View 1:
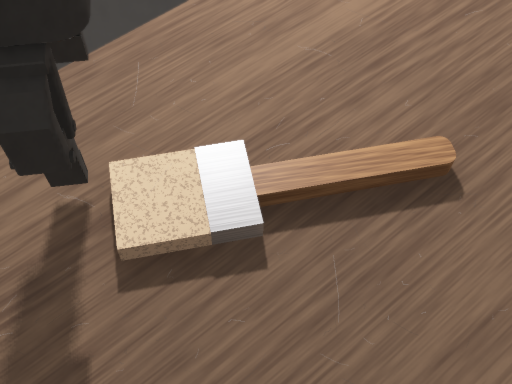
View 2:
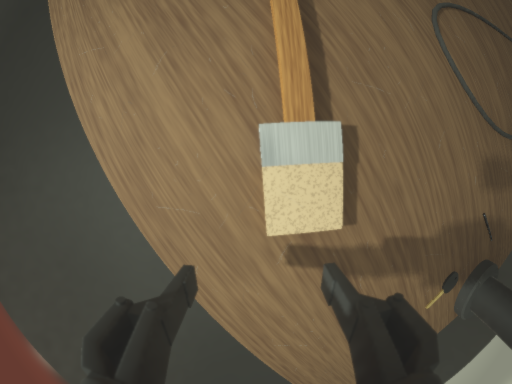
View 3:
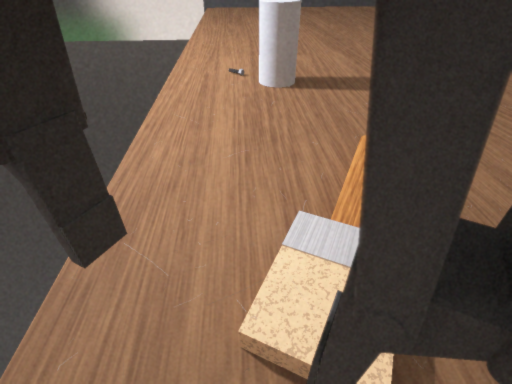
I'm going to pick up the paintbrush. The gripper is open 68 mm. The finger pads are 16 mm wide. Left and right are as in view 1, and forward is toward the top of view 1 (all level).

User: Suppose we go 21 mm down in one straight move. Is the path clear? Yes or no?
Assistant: Yes
